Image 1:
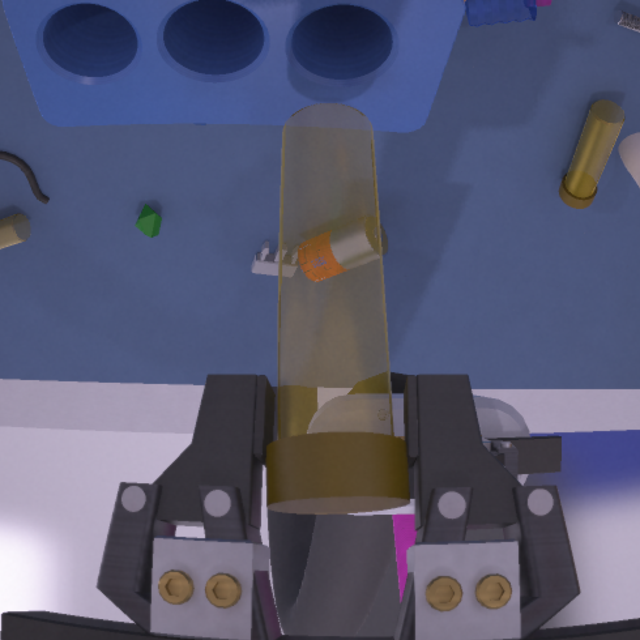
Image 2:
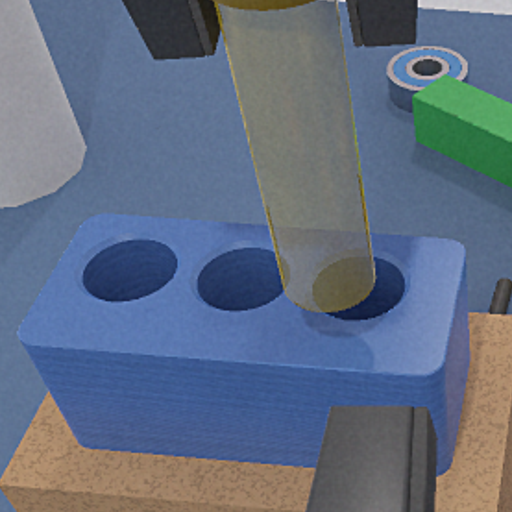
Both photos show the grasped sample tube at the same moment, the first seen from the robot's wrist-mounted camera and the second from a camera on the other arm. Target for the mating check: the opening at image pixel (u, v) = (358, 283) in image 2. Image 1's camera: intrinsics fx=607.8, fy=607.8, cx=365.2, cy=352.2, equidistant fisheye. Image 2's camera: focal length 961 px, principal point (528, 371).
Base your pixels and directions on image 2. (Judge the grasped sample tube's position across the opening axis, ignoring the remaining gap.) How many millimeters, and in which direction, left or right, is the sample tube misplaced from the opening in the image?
6.6 mm, left

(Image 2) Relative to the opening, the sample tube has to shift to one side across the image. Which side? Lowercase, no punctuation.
right

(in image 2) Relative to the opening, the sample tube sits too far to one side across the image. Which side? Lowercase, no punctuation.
left

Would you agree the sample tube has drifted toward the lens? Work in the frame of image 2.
Yes
